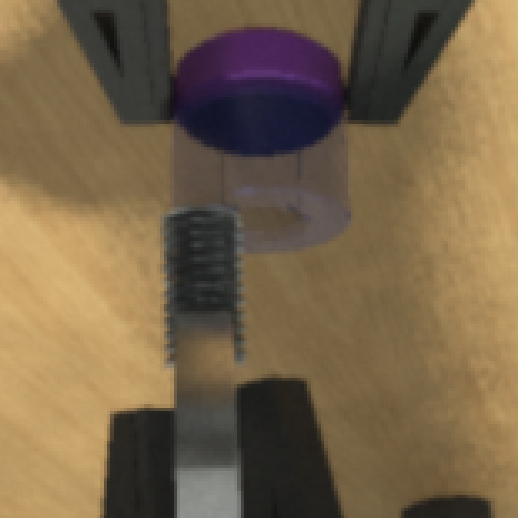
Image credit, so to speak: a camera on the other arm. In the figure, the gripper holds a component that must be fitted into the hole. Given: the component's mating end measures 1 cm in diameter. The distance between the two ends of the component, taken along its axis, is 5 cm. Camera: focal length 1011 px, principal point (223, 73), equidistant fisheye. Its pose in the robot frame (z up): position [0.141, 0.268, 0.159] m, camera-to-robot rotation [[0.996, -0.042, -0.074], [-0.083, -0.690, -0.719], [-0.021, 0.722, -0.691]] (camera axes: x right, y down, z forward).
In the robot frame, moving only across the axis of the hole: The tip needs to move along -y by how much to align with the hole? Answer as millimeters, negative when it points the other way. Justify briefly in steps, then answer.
Move right ≈ 7.5 mm, along [1.00, -0.07, -0.02]
Move to the far side ≈ 8.2 mm, along [-0.08, -0.97, -0.25]
y: 7.5 × -0.07 + 8.2 × -0.97 = -8.5 mm
Final answer: 8.5
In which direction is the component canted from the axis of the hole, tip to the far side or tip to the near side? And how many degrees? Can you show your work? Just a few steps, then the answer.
If it were straight, the component would be seen about 69° from end-on
It's seen about 73° from end-on
Its rear end leans 73 - 69 = 4° to the far side, so its tip points to the near side
Final answer: 4 degrees to the near side
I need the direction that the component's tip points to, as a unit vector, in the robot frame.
[-0.03, 0.33, -0.94]
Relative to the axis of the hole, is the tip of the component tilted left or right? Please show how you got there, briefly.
Tip at (201, 214)
30 mm back along its center line: (209, 464)
If it were straight, that would be at (199, 463)
The difference has a component of 9.7 px right
At about 8.93 px/mm, that's 9.7 / 8.93 = 1.1 mm
Its rear end leans asin(1.1 / 30) = 2° that way, so its tip points left
Final answer: Left
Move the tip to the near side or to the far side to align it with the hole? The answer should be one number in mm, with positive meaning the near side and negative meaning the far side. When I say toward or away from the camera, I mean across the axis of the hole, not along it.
-8.2
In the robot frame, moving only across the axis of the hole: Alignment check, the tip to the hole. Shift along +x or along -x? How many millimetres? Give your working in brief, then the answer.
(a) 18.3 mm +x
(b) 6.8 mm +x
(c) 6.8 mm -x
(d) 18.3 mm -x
Move right ≈ 7.5 mm, along [1.00, -0.07, -0.02]
Move to the far side ≈ 8.2 mm, along [-0.08, -0.97, -0.25]
x: 7.5 × 1.0 + 8.2 × -0.08 = 6.8 mm
Final answer: b
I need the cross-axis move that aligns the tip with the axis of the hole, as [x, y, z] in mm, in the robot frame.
[6.8, -8.5, -2.2]
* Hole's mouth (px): (261, 225)
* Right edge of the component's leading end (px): (240, 213)
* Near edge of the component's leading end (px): (199, 202)
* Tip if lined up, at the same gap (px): (261, 237)
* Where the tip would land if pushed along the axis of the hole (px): (201, 201)
